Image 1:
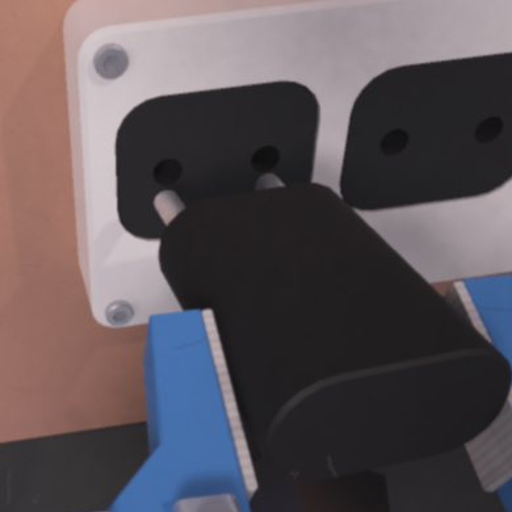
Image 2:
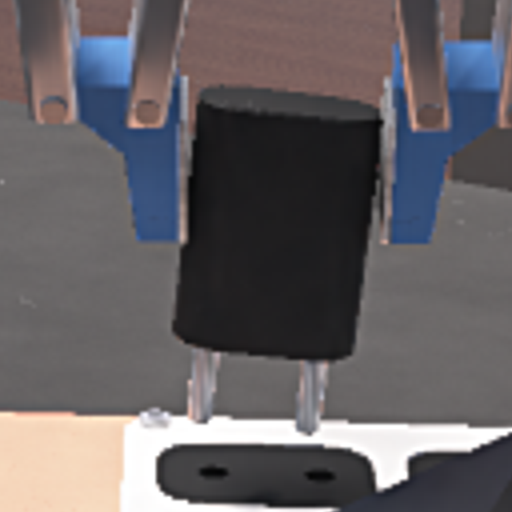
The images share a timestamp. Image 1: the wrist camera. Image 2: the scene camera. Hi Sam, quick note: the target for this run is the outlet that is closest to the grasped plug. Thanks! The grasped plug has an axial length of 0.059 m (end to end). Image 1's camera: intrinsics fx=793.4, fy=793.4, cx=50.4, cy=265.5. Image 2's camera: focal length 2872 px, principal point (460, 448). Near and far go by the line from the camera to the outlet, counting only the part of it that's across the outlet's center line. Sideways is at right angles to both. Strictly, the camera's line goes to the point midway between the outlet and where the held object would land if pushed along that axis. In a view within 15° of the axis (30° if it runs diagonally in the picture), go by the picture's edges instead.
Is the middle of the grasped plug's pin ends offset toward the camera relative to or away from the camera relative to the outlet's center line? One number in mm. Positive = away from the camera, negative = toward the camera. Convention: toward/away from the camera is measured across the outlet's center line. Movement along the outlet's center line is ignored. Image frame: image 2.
-0.2
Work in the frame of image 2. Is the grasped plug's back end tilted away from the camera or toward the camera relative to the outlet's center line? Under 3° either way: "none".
none
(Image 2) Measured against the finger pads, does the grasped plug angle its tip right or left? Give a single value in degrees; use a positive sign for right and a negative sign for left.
-6.1
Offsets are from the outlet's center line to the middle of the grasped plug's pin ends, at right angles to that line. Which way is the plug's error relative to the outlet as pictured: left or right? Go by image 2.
Left
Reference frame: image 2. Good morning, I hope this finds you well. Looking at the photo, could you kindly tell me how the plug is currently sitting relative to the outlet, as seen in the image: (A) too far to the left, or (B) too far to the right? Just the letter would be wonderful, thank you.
A
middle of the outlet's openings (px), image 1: (216, 165)
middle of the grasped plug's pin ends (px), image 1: (215, 191)
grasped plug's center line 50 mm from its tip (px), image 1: (356, 373)
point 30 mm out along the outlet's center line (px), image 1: (272, 253)
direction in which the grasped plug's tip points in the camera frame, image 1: [-0.19, -0.55, 0.81]
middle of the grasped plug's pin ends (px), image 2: (252, 426)
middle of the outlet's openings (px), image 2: (267, 474)
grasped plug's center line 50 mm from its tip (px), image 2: (286, 151)
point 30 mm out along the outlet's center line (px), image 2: (275, 313)
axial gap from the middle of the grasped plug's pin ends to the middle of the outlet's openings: 9.0 mm
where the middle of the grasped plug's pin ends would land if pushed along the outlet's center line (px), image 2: (250, 473)
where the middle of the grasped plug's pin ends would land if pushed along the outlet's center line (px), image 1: (201, 167)
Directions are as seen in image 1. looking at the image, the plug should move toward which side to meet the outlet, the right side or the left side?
the right side
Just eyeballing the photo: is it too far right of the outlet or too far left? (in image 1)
It's too far left.
